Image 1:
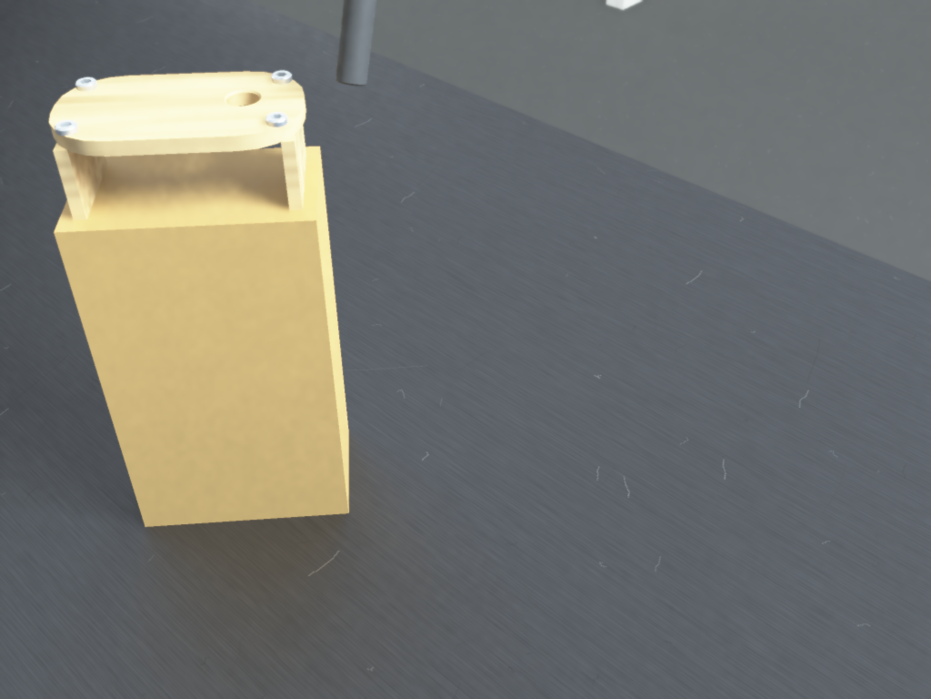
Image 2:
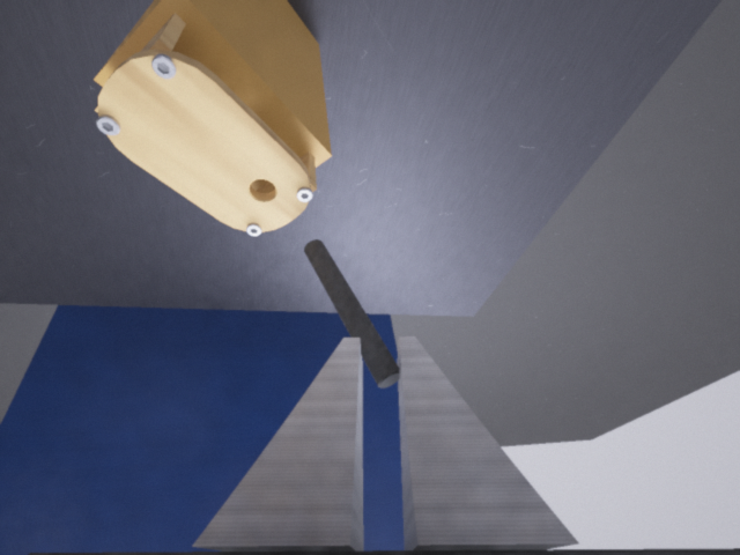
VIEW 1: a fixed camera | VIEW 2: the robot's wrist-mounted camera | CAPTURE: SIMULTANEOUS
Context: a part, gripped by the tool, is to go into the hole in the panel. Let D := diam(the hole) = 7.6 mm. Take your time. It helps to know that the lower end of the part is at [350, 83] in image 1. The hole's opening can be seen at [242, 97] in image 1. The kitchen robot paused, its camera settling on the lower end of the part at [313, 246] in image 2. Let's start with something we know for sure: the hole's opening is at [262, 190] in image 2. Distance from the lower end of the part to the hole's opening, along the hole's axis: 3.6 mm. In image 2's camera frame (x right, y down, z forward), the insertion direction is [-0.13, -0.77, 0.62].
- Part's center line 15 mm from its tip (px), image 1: [358, 14]
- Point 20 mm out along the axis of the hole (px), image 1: [229, 11]
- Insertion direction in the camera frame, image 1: [0.00, 0.77, 0.64]
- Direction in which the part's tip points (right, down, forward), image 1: [-0.16, 0.91, 0.38]
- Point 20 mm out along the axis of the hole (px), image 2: [258, 238]
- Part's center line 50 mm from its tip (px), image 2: [384, 369]
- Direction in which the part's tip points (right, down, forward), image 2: [-0.46, -0.68, 0.57]
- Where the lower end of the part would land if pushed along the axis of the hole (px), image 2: [313, 239]
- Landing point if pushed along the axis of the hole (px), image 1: [351, 98]
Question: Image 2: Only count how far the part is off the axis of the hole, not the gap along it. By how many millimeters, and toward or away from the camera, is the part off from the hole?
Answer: 19.4 mm away from the camera.
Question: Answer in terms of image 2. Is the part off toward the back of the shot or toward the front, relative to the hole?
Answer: Toward the back
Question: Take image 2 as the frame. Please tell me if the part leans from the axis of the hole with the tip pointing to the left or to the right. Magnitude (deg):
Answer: Left, 19°
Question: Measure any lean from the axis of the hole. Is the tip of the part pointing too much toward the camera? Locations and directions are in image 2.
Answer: No
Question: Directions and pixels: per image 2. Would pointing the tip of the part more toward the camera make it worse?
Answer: No
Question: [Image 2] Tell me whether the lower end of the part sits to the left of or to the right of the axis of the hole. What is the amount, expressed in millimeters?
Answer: Right, 15.7 mm
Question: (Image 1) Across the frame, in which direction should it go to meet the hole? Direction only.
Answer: left
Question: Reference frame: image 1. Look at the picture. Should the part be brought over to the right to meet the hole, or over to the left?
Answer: left
